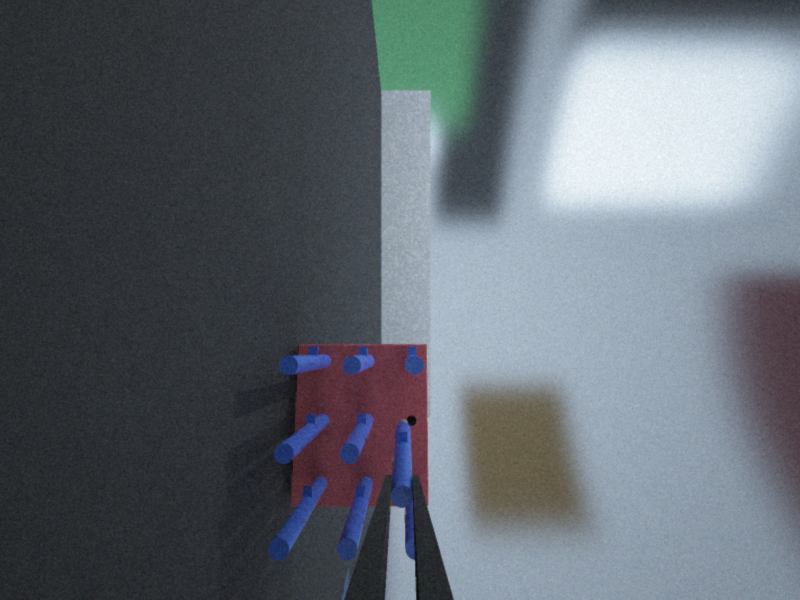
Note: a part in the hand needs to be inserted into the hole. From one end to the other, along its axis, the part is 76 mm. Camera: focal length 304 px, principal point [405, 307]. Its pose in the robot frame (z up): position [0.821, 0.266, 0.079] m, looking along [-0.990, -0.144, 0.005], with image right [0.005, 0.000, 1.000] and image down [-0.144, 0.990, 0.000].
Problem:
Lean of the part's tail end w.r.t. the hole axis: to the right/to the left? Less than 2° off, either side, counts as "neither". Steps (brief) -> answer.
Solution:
Leading end at [403, 423]
50 mm back along its center line: [402, 462]
If it were straight, that would be at [402, 447]
The difference has a component of 0.5 px to the left
At about 2.06 px/mm, that's 0.5 / 2.06 = 0.2 mm
Its tail end leans asin(0.2 / 50) = 0° that way
Final answer: neither
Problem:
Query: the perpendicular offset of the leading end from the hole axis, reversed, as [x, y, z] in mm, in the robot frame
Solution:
[0.0, 0.3, 5.6]
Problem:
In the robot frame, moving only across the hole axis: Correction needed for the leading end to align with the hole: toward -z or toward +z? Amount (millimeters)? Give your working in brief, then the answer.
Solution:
Move to the right ≈ 5.6 mm, along [0.00, 0.00, 1.00]
Move toward the bottom of the picture ≈ 0.3 mm, along [0.00, 1.00, 0.00]
z: 5.6 × 1.0 + 0.3 × 0.0 = 5.6 mm
Final answer: +z, 5.6 mm
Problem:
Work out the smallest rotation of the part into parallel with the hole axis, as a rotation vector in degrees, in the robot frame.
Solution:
[0, 0, -8]
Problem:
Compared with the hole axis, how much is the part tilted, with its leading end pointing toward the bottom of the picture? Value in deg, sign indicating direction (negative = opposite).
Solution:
-8
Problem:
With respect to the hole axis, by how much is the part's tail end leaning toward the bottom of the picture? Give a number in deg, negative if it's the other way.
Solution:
8
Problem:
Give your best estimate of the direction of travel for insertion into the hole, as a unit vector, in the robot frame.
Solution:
[-1.00, 0.00, 0.00]
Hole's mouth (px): [411, 420]
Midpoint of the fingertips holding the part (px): [402, 479]
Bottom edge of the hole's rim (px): [411, 426]
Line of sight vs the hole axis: 12°
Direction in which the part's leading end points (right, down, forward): [0.00, 0.00, 1.00]
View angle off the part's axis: 21°
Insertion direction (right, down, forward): [0.00, 0.14, 0.99]
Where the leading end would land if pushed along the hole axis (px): [403, 420]
